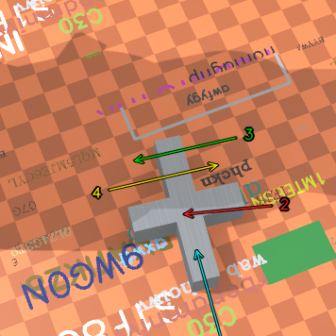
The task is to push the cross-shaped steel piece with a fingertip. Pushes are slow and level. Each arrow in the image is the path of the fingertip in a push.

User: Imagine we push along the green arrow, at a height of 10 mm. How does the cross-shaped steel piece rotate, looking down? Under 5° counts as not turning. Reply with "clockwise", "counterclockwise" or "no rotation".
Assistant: counterclockwise
